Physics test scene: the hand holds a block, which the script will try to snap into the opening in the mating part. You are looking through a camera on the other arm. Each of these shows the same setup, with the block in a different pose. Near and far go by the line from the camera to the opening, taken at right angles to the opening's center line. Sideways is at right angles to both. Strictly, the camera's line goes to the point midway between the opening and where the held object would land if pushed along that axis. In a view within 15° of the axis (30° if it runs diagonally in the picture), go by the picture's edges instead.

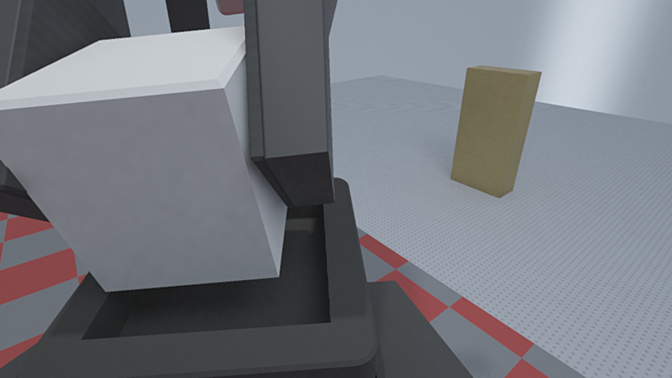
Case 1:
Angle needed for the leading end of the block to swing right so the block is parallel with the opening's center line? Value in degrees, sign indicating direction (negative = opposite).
-5
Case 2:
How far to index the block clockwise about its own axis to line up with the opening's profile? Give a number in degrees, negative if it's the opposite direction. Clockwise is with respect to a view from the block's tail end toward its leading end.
-2
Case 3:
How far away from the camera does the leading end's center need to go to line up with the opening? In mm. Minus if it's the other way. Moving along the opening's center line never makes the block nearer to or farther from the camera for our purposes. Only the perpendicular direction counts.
-1.5
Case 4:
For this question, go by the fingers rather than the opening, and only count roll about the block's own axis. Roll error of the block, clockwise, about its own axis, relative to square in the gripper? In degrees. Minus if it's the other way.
2
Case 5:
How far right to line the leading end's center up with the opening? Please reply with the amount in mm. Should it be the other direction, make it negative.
1.5
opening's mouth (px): (231, 247)
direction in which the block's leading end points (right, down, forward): [0.09, 0.80, 0.60]

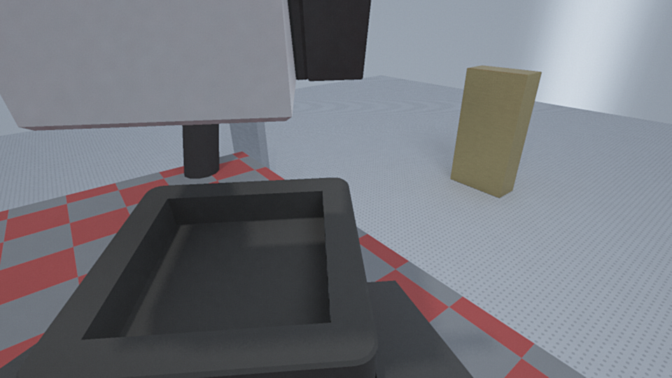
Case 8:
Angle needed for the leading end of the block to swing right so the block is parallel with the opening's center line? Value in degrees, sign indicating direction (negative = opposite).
0
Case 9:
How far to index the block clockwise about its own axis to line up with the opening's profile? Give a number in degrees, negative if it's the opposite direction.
0
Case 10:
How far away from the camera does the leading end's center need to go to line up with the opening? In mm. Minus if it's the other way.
2.3
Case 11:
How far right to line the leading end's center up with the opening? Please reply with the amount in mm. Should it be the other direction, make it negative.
-0.3
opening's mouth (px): (231, 247)
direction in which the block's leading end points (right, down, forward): [0.01, 0.84, 0.54]

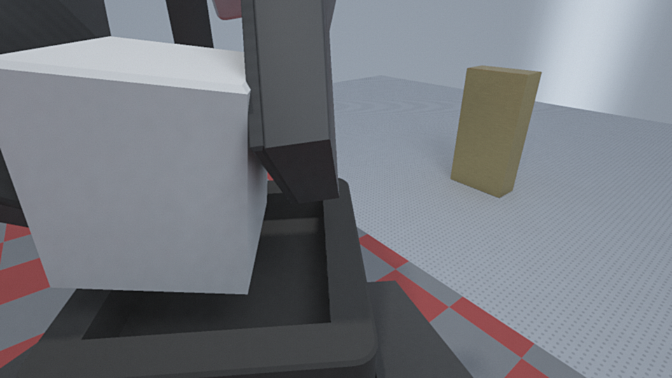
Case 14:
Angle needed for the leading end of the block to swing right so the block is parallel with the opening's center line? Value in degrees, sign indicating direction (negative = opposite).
9
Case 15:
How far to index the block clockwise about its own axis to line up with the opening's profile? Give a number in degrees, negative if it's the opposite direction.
0
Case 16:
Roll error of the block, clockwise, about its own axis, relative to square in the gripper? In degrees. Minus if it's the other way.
-1
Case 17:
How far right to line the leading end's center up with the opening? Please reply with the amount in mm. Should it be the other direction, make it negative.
5.9
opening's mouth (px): (231, 247)
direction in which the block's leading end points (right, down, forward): [-0.12, 0.88, 0.46]

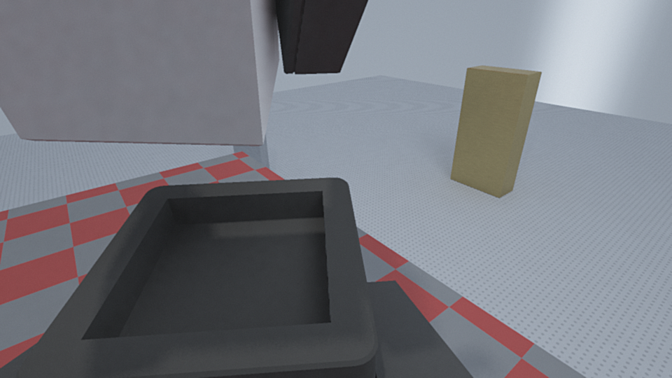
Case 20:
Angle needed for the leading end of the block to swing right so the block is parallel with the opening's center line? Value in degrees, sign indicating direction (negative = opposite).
1
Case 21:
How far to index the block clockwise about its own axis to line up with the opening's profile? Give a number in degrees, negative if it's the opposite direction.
-1
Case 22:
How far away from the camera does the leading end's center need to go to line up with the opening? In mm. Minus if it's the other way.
-1.4
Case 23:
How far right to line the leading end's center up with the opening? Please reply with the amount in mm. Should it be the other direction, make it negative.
1.4
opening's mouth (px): (231, 247)
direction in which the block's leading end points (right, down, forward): [-0.06, 0.75, 0.66]

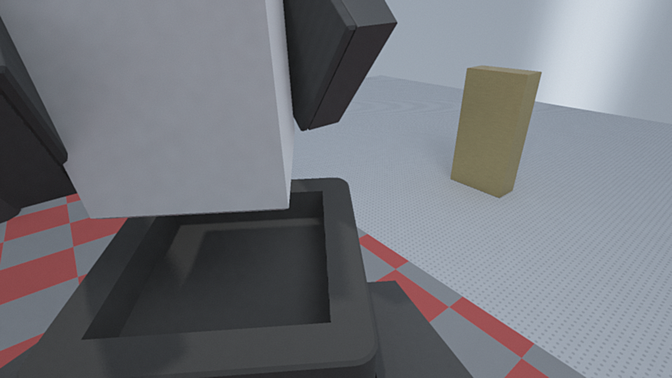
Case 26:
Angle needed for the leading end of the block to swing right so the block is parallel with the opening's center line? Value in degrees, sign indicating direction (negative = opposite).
0
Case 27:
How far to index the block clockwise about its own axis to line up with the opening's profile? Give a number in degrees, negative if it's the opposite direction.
0
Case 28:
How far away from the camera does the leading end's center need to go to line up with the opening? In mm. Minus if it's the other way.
-2.2
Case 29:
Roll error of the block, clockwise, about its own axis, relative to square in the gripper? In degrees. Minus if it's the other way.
30
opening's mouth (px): (231, 247)
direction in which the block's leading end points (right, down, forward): [0.02, 0.84, 0.54]

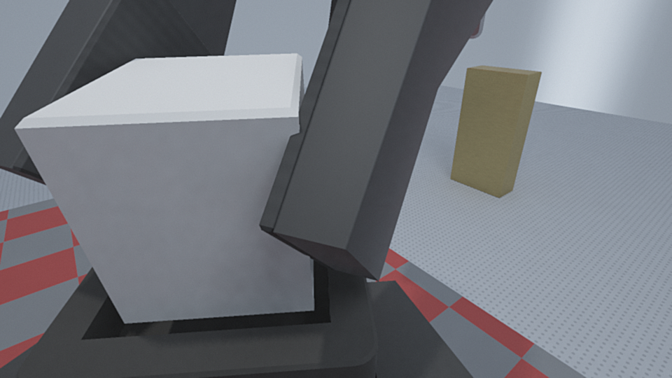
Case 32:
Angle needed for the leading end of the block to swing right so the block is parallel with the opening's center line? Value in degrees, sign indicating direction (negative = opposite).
0
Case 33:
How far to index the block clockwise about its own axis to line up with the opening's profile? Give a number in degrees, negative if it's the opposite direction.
0
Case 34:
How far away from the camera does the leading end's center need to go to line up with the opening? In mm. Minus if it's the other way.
3.4
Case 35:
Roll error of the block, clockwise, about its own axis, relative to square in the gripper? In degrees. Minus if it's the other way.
-24
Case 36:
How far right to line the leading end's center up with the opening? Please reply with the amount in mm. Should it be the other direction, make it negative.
-0.6
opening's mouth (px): (231, 247)
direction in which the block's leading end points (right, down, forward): [0.02, 0.84, 0.54]

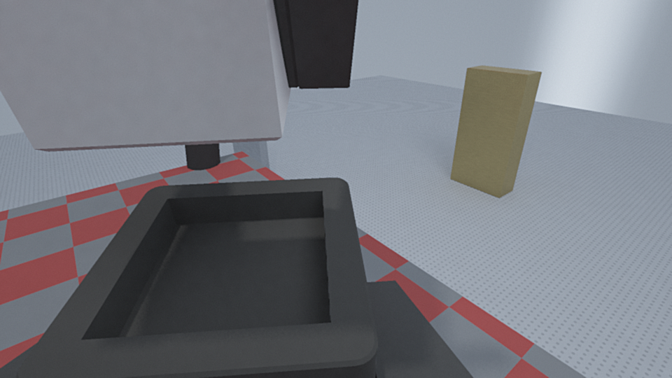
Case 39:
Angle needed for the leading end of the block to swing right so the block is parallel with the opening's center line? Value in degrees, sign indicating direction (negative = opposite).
-1
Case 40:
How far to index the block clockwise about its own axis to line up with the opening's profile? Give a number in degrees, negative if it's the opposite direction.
-1
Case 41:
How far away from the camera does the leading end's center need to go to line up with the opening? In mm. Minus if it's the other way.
0.7
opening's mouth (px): (231, 247)
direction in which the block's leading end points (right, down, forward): [0.03, 0.83, 0.55]

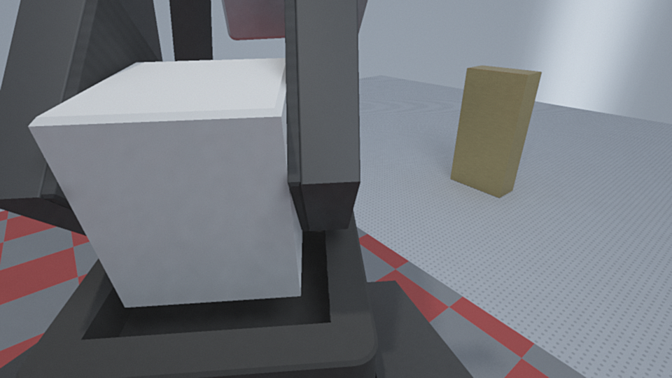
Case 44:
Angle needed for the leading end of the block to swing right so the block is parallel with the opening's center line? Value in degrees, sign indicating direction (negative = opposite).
0
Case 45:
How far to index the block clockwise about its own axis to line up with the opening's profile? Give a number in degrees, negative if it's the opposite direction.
0
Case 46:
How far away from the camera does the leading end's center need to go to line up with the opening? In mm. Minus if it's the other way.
0.0
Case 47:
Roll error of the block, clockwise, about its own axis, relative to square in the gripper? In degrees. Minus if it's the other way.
0
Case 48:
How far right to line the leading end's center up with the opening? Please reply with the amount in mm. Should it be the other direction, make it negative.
0.0
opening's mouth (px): (231, 247)
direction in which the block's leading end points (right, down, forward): [0.02, 0.84, 0.54]
